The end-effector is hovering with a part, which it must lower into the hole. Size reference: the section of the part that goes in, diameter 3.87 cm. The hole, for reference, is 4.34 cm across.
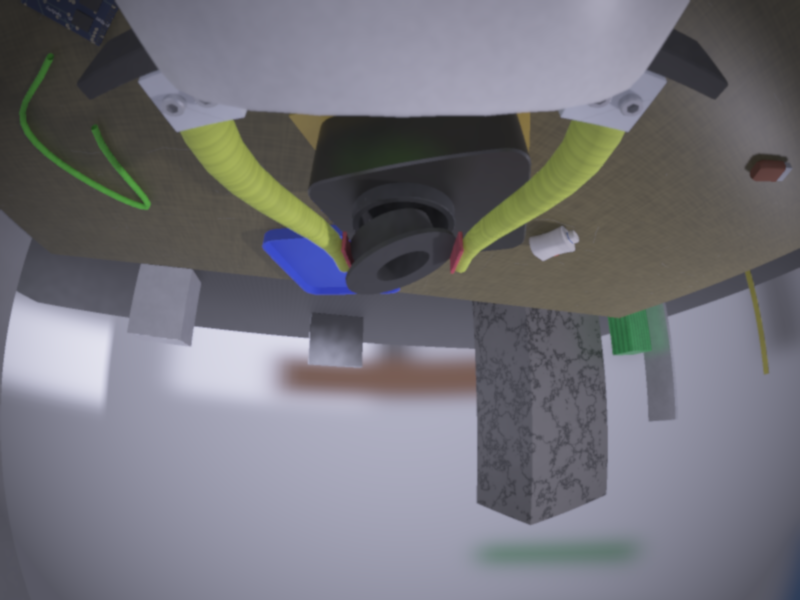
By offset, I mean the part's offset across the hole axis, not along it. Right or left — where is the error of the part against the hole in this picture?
Left
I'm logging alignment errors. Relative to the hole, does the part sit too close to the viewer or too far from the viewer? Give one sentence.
It sits too close to the viewer.
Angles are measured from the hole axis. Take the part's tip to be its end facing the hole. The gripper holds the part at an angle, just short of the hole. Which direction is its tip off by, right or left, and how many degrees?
Left, 22 degrees
